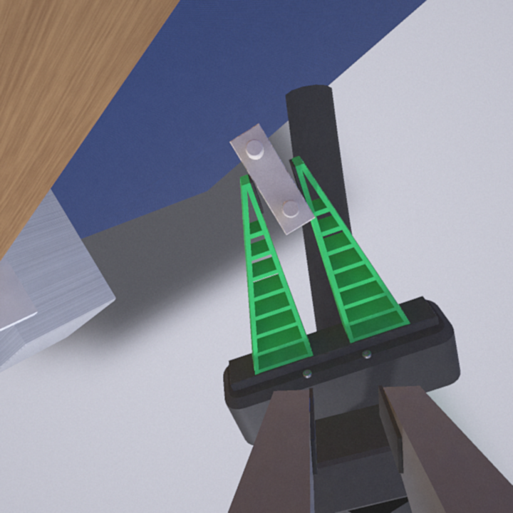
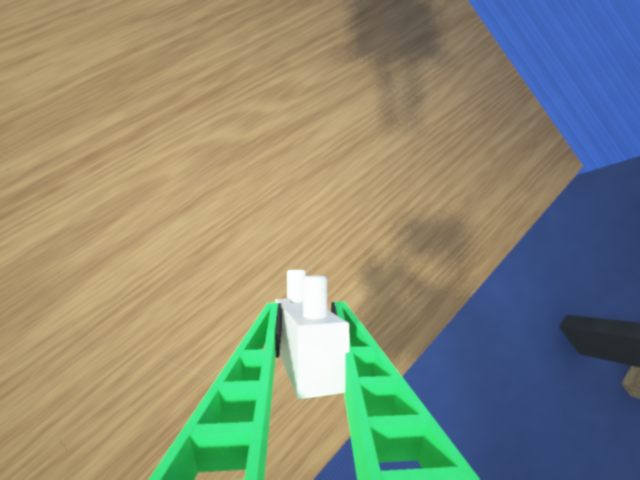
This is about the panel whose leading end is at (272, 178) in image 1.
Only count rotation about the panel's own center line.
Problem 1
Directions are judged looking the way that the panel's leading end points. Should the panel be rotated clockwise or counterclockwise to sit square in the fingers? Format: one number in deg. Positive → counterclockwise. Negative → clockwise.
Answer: 12
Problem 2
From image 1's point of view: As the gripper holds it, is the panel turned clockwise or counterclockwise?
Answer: Counterclockwise
